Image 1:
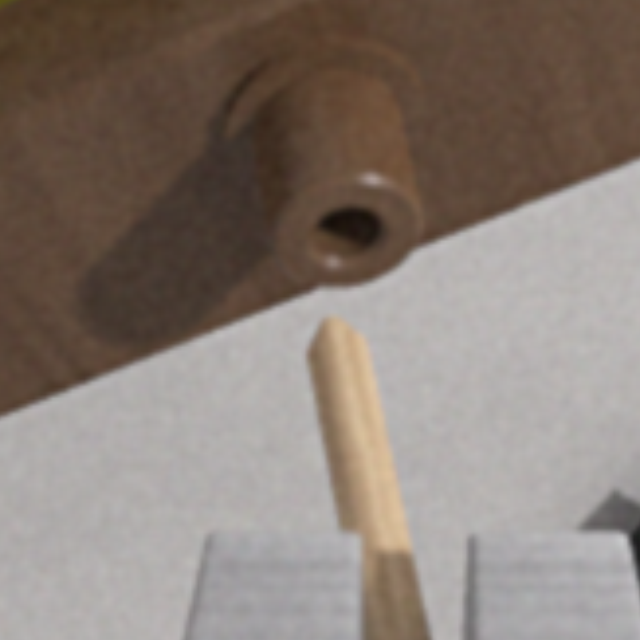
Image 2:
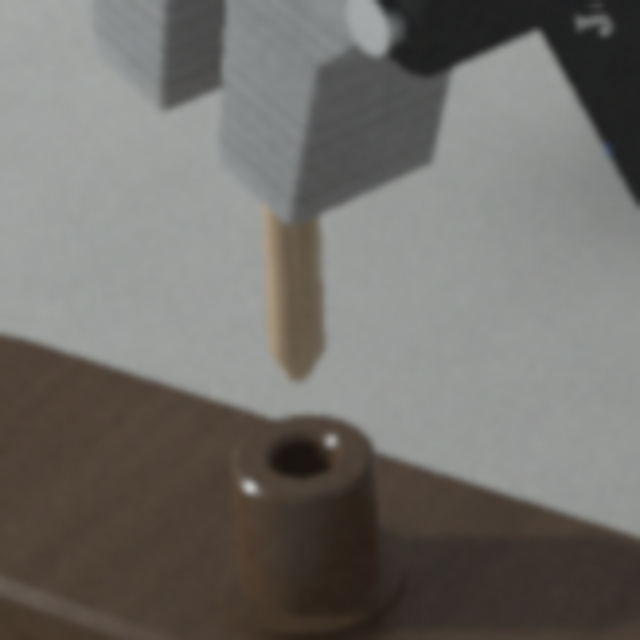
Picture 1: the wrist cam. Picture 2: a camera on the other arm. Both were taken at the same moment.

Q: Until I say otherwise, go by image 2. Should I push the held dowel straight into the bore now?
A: No. Move the held dowel 3.0 mm to the far side. Then slide it straight in.
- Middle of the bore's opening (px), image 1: (347, 237)
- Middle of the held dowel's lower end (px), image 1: (331, 323)
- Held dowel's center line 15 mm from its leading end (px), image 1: (366, 494)
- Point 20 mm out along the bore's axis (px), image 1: (388, 447)
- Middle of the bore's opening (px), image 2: (303, 454)
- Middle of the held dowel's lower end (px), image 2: (298, 376)
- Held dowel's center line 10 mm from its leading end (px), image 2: (293, 267)
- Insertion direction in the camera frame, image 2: [0.01, 0.91, 0.41]
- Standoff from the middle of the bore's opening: 9.7 mm
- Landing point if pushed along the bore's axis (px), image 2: (304, 478)
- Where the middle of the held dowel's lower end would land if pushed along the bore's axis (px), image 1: (313, 224)

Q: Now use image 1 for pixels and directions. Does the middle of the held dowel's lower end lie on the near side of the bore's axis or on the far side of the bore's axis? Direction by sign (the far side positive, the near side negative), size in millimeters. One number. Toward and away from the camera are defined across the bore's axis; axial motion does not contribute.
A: -2.1

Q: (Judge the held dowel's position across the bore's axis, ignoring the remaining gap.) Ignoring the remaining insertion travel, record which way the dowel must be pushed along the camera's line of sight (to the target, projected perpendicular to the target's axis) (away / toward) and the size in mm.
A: Away, 2.1 mm
